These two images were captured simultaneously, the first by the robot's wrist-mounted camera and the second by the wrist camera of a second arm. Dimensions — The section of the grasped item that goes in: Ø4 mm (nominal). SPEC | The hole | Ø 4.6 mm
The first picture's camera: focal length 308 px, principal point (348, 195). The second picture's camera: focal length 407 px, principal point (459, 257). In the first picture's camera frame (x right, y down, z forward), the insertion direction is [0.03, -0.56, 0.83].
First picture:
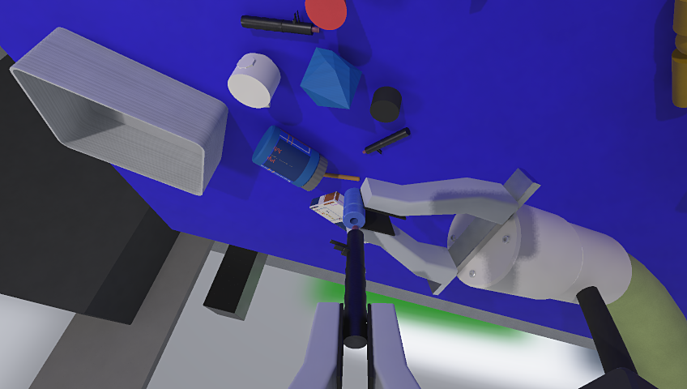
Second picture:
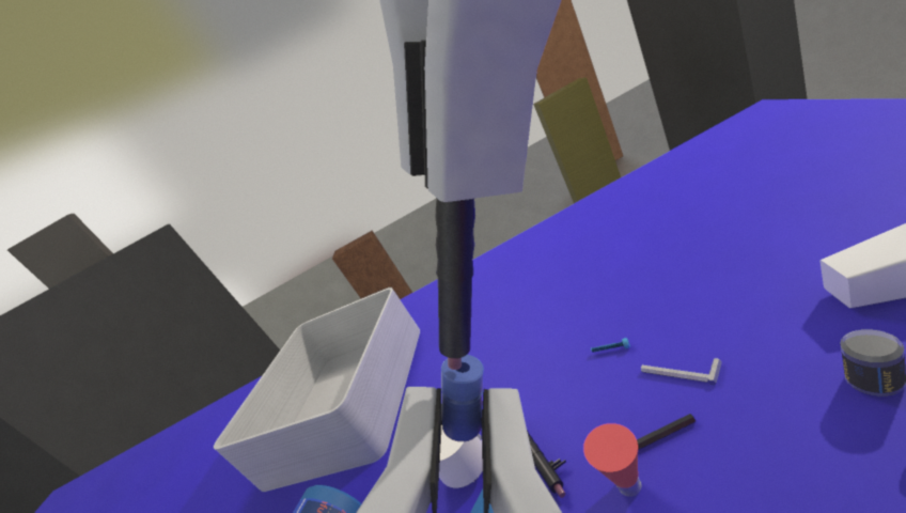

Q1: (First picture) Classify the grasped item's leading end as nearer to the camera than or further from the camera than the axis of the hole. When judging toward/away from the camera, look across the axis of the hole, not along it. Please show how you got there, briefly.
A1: The first picture: tip at (355, 227), hole at (354, 221)
The second picture: tip at (454, 365), hole at (462, 367)
Let g be the gap along the axis, d the offset away from the first picture's camera, and s the offset to the right in the first picture
s ≈ 0.8 mm
In the first picture it looks 3.7 mm out along the axis: 0.63 g + 0.78 d = 3.7
In the second picture it looks 0.6 mm out along the axis: 0.75 g - 0.26 d - 0.61 s = 0.6
Solving: g = 2.4 mm, d = 2.8 mm
Answer: further

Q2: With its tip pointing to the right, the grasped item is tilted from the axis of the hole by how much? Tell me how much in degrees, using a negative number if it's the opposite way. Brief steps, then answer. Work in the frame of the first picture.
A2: Tip at (355, 227)
50 mm back along its center line: (355, 306)
If it were straight, that would be at (354, 306)
The difference has a component of 0.8 px to the right
At about 2.43 px/mm, that's 0.8 / 2.43 = 0.3 mm
Its rear end leans asin(0.3 / 50) = 0° that way
Answer: 0
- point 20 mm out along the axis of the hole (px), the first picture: (353, 246)
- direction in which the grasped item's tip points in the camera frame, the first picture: [0.02, -0.56, 0.83]
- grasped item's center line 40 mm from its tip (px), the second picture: (455, 237)
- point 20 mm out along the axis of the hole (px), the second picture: (463, 310)
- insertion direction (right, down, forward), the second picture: [-0.01, 0.89, 0.45]
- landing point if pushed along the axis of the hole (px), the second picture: (454, 371)
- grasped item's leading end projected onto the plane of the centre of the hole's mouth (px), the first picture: (355, 225)
